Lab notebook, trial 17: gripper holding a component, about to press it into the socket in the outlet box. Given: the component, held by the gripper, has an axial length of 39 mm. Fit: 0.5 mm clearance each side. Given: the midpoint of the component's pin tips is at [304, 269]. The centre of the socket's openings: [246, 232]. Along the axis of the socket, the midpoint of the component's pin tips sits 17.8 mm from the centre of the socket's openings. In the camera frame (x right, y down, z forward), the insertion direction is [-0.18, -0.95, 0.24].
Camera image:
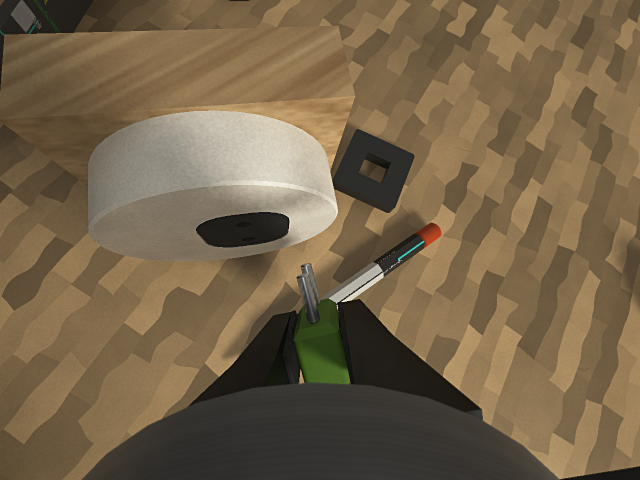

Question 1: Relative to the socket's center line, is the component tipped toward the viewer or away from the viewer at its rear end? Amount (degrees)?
19 degrees away
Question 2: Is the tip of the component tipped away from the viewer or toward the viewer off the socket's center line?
Toward
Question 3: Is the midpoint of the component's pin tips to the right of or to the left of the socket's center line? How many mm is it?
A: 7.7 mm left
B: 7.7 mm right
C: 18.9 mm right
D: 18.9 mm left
C
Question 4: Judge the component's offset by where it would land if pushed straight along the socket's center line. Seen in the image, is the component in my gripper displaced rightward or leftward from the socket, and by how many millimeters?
Rightward, 18.9 mm
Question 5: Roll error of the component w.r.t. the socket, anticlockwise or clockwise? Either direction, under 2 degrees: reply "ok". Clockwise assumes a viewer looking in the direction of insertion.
Anticlockwise
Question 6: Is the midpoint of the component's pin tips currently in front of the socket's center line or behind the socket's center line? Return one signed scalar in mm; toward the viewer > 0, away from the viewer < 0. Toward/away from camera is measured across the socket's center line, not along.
3.3
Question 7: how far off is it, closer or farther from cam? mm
closer, 3.3 mm
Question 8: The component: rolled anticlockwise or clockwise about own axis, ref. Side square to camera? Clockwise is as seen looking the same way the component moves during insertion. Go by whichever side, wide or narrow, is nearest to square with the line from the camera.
Anticlockwise
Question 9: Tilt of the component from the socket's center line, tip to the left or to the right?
Left
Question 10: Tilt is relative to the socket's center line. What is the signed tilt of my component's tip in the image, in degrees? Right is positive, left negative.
-6°
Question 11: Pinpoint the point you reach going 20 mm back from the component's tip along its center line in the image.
[317, 320]
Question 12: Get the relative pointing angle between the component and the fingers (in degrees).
85
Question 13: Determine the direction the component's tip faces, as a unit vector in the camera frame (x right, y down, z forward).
[-0.24, -0.97, -0.10]
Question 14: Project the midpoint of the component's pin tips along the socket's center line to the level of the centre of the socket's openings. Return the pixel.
[296, 222]
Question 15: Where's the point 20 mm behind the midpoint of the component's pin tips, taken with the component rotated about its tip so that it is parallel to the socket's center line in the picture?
[313, 325]
